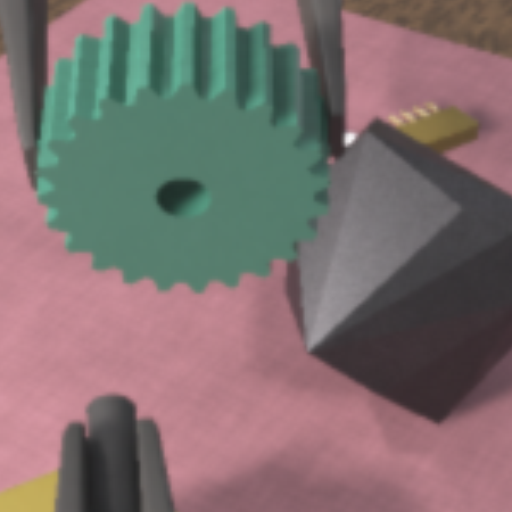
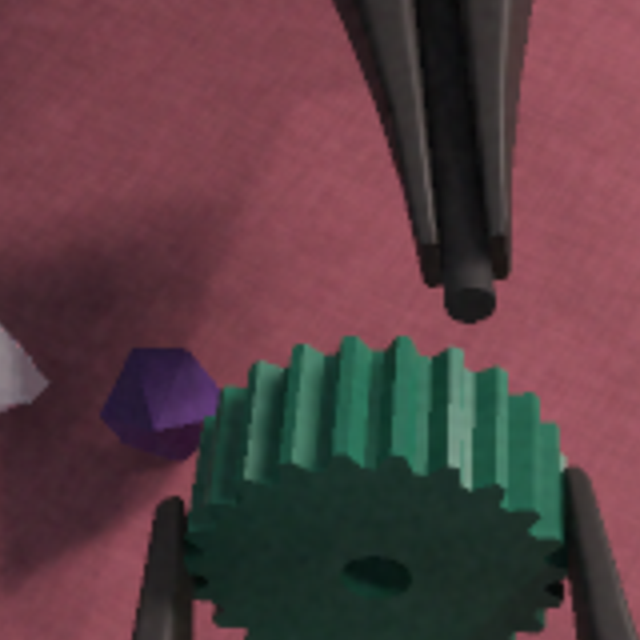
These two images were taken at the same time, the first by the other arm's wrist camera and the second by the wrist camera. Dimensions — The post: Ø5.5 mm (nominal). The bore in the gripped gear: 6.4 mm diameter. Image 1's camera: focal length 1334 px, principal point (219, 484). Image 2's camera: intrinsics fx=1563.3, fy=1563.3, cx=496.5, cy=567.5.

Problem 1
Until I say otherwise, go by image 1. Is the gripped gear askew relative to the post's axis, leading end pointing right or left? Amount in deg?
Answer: Left, 5°
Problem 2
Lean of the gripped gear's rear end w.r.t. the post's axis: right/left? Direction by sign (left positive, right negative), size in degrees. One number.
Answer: -5
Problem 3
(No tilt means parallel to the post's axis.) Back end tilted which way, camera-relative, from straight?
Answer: Toward the camera.
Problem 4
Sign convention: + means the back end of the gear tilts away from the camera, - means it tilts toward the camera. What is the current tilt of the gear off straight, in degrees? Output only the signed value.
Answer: -3
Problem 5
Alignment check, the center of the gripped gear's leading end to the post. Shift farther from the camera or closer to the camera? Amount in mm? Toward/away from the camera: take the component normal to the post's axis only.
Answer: Farther, 7 mm
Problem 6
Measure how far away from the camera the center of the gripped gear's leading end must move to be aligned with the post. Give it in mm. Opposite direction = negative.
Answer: 7
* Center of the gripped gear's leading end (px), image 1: (183, 198)
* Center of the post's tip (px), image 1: (111, 409)
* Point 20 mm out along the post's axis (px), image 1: (104, 274)
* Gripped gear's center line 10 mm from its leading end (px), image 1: (185, 136)
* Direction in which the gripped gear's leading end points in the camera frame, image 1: [-0.01, 0.85, -0.52]
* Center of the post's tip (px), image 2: (470, 305)
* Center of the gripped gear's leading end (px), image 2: (383, 463)
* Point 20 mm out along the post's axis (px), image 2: (487, 455)
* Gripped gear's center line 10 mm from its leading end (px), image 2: (378, 549)
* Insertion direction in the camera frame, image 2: [-0.09, -0.83, 0.55]
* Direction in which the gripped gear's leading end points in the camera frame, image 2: [0.00, -0.81, 0.59]
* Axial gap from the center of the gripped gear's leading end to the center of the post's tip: 25 mm
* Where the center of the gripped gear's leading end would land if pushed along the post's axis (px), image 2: (370, 271)
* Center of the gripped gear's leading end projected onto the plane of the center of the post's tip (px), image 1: (199, 364)
